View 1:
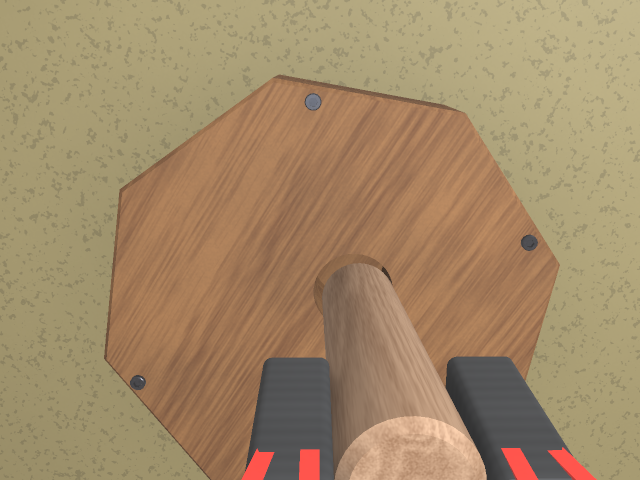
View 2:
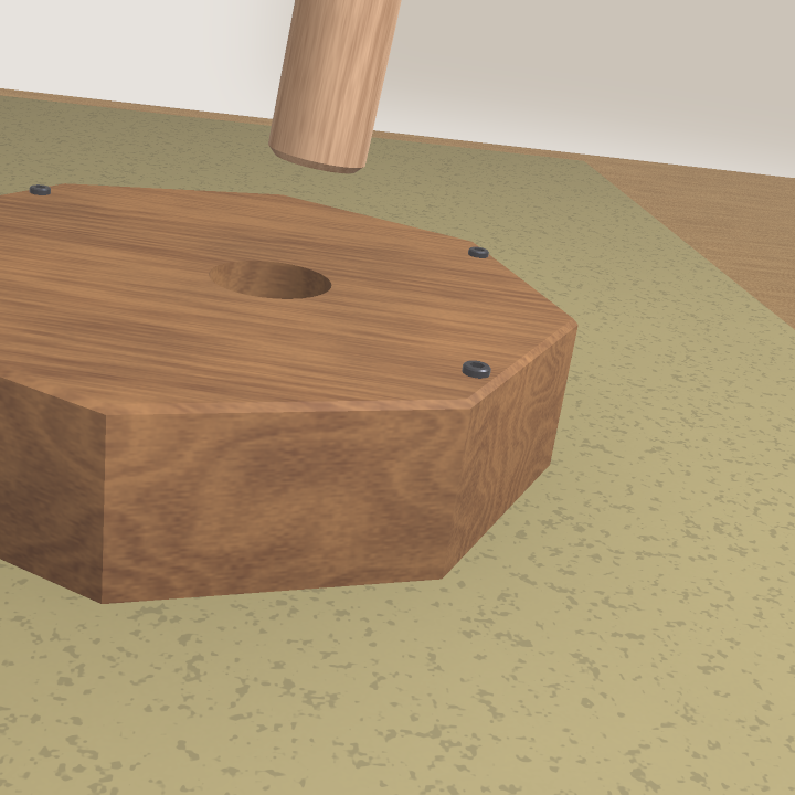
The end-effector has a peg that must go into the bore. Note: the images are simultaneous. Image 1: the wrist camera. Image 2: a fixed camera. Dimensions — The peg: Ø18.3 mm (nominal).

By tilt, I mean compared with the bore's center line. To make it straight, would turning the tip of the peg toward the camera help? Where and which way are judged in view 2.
No

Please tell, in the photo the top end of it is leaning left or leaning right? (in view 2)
right

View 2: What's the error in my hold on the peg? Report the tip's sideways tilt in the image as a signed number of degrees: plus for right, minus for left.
-6°

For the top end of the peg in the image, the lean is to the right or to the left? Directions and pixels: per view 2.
right

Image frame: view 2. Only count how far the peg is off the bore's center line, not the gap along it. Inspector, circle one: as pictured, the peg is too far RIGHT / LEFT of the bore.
Right

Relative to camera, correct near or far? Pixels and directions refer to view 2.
Near

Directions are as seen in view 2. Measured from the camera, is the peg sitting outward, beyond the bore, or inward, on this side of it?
Outward

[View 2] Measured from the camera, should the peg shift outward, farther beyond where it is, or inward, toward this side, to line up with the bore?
Inward
